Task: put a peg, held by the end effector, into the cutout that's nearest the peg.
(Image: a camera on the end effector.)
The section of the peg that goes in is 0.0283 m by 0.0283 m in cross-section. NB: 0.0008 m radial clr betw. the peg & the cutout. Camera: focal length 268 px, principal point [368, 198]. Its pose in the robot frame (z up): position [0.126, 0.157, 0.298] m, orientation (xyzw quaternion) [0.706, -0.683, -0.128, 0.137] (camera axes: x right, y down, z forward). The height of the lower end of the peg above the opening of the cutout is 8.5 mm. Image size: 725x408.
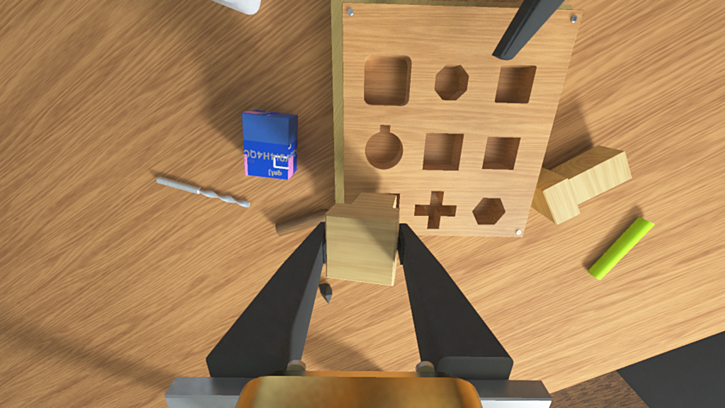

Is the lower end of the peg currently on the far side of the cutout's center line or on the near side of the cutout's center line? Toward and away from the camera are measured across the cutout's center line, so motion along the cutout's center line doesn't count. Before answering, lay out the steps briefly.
Tip at [378, 210], cutout at [381, 209]
Gap along the axis ≈ 8.5 mm
Pushed straight in, it lands at [377, 206]
Its miss has a component of 3.8 px to the near side
Scale that way ≈ 1.08 px/mm
Offset = 3.8 / 1.08 = 3.5 mm
So: near side

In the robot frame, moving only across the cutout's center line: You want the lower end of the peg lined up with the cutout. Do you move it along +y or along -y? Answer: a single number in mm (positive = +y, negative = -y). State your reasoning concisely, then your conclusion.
Move right ≈ 2.8 mm, along [0.15, -0.99, 0.00]
Move to the far side ≈ 3.5 mm, along [-0.99, -0.15, 0.00]
y: 2.8 × -0.99 + 3.5 × -0.15 = -3.3 mm
So: -3.3

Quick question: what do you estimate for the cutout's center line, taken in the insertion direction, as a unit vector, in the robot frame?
[0.00, 0.00, -1.00]

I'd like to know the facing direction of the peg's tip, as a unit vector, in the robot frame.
[-0.10, -0.18, -0.98]

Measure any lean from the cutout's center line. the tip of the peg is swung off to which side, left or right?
right

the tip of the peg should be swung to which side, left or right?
left

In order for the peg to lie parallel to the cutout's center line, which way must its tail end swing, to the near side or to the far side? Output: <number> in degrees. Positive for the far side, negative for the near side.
7

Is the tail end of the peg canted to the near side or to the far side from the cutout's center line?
near side

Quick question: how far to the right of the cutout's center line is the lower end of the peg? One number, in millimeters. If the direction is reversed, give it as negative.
-2.8

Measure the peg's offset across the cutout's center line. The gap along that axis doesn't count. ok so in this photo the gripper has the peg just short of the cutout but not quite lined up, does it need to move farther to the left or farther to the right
farther to the right
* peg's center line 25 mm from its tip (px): [373, 220]
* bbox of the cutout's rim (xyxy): [363, 192, 400, 225]
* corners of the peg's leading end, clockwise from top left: [361, 192], [396, 194], [394, 228], [360, 224]
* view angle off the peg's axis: 20°
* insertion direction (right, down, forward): [-0.01, -0.37, 0.93]
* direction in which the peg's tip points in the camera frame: [0.17, -0.27, 0.95]
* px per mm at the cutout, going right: 1.2
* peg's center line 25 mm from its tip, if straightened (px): [379, 224]
